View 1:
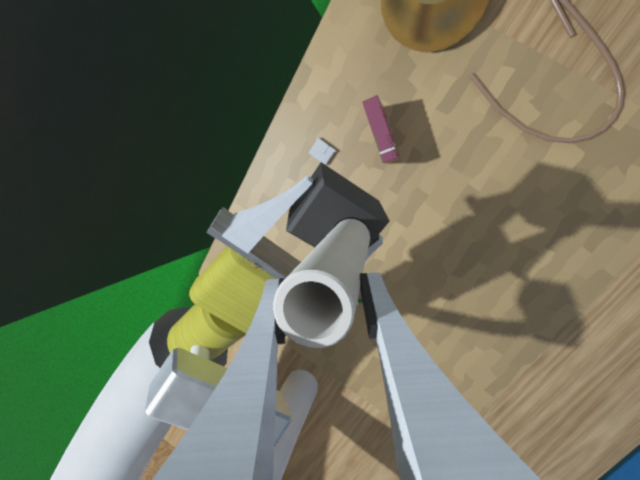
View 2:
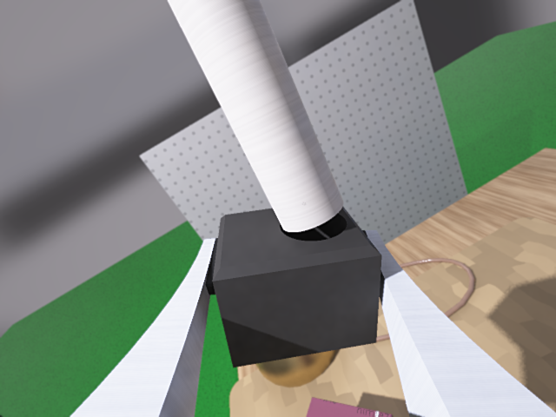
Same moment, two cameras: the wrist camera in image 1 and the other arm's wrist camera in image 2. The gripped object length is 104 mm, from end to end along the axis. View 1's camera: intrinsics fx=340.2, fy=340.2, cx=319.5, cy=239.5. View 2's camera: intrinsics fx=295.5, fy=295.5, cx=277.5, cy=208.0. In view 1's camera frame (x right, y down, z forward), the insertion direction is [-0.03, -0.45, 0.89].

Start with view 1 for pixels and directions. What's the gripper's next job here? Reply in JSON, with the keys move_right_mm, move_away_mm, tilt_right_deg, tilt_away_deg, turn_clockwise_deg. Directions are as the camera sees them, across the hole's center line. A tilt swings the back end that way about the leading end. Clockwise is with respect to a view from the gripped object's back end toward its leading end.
{"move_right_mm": 0.1, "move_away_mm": 0.0, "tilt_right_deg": 7, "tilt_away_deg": 19, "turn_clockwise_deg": 0}
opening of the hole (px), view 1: (350, 234)
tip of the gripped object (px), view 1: (350, 237)
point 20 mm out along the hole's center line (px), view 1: (354, 252)
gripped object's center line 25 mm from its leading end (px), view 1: (346, 246)
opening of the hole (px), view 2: (312, 223)
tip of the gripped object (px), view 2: (312, 213)
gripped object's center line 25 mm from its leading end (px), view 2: (277, 138)
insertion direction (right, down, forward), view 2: [0.10, 0.90, 0.42]
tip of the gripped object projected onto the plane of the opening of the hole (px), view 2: (312, 223)
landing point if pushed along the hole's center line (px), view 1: (350, 234)
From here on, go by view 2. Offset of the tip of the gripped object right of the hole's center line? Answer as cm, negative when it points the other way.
0.00
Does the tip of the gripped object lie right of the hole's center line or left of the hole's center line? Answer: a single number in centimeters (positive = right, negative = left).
0.00
